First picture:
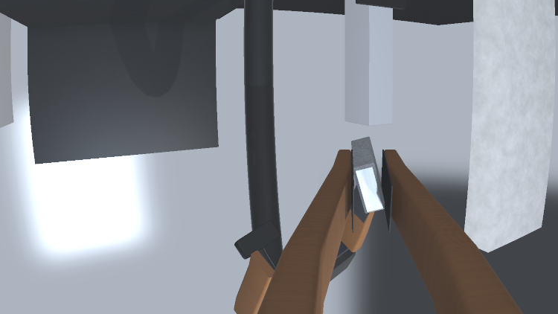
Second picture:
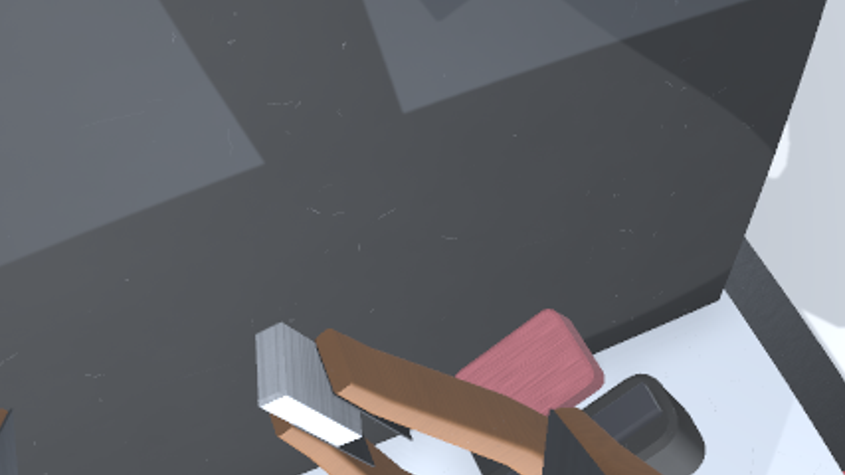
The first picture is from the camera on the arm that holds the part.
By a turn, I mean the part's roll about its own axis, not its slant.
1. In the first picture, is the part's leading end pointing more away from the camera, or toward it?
away
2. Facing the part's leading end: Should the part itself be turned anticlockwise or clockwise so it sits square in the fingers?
anticlockwise
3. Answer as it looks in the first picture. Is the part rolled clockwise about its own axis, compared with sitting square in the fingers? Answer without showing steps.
no
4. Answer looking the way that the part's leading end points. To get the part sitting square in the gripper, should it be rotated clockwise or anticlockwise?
clockwise
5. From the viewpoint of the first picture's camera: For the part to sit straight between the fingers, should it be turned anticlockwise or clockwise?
clockwise
